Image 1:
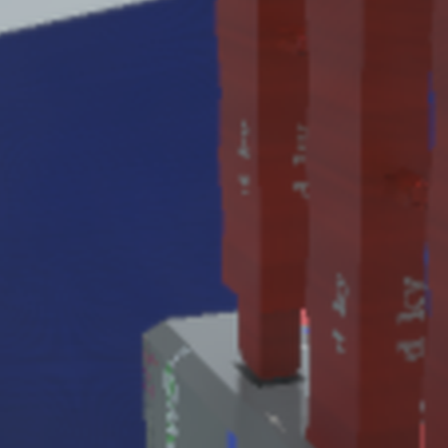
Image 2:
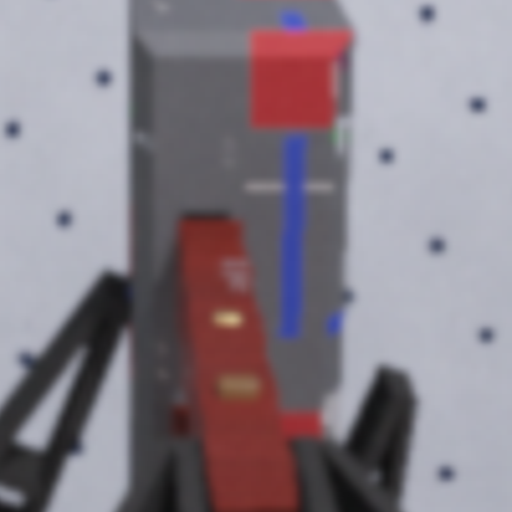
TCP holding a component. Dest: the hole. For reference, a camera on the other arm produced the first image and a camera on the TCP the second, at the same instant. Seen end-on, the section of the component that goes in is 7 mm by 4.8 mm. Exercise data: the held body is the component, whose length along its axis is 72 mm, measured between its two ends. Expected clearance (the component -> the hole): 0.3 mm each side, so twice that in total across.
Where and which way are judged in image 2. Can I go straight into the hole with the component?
Yes. It's lined up and straight, so slide it straight in.
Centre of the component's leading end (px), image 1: (270, 368)
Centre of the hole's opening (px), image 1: (270, 372)
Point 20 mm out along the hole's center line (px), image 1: (268, 194)
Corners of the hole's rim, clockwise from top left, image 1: (235, 364), (280, 358), (305, 380), (258, 386)
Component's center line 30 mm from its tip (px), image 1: (267, 95)
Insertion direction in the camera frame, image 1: [0.01, 0.95, 0.32]
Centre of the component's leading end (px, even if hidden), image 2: (204, 248)
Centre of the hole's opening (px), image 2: (204, 246)
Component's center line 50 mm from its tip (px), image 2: (235, 448)
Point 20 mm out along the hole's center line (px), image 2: (215, 315)
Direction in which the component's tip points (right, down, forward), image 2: [-0.01, -0.32, 0.95]
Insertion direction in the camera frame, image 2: [-0.01, -0.32, 0.95]
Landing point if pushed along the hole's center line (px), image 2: (204, 246)
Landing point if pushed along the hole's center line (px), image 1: (270, 372)
